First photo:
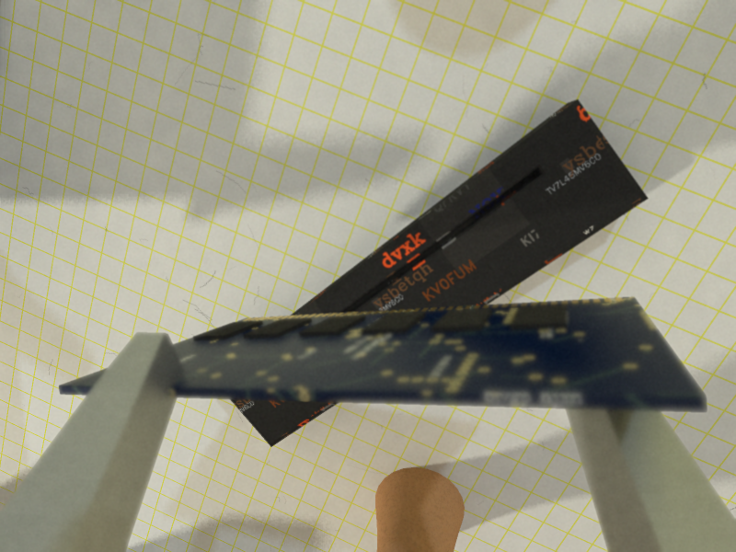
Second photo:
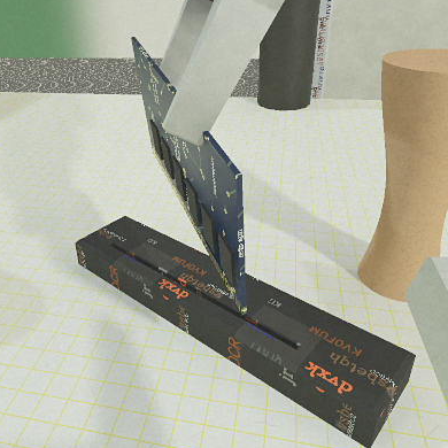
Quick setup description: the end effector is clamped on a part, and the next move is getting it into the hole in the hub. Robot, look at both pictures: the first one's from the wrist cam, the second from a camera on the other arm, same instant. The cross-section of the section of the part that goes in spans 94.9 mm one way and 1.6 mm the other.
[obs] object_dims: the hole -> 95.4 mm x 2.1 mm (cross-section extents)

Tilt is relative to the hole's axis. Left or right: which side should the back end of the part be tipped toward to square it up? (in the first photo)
Right
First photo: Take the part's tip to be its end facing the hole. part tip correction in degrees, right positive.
-13
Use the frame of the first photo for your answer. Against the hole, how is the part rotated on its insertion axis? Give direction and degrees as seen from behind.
Clockwise 29°
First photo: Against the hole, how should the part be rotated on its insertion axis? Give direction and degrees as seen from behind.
Anticlockwise 29°
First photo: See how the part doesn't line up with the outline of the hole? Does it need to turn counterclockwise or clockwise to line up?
counterclockwise
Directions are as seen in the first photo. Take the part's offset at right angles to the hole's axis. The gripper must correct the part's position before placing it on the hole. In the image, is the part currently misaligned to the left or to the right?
To the right
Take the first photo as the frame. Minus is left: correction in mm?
-6 mm
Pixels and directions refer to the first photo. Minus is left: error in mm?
6 mm
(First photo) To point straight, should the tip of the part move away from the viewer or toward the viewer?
toward
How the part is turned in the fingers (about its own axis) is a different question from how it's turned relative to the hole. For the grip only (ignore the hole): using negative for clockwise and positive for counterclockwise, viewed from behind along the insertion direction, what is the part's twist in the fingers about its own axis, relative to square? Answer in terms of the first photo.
9°
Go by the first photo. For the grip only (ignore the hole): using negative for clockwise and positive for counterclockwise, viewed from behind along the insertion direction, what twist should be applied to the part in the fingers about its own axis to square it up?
-9°
